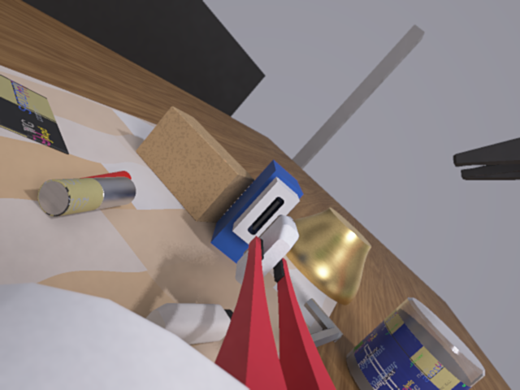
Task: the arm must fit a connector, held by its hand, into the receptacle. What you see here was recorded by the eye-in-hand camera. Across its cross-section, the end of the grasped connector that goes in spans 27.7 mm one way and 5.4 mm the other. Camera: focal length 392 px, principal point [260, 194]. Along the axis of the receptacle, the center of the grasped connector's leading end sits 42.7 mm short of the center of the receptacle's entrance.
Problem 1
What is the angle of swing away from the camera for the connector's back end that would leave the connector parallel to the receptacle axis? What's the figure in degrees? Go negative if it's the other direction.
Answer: 0
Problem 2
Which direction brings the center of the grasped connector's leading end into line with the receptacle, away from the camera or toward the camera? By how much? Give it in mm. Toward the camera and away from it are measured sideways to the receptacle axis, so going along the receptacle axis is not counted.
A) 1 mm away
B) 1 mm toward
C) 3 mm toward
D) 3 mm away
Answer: D
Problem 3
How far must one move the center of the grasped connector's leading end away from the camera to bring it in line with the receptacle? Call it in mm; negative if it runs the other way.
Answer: 3
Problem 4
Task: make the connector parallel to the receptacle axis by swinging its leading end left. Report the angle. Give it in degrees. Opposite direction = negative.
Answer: 0
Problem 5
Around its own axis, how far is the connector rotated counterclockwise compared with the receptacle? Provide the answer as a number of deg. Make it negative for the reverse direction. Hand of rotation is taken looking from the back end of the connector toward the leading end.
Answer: 0
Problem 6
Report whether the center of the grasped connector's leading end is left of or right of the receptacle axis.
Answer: Left
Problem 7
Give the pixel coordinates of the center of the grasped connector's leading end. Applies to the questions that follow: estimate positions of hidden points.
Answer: [265, 237]
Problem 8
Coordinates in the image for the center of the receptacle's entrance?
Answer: [265, 216]
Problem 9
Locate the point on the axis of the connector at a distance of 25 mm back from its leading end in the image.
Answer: [266, 258]
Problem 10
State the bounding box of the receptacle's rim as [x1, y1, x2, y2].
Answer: [247, 196, 284, 235]
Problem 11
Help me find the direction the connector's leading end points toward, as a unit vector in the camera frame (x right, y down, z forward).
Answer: [-0.01, -0.25, 0.97]
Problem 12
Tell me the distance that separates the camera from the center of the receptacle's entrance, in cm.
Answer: 22.8 cm
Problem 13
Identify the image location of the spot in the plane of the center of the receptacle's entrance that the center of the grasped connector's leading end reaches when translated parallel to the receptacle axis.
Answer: [263, 211]
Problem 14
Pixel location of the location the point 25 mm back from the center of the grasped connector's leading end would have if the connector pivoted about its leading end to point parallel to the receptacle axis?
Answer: [266, 258]
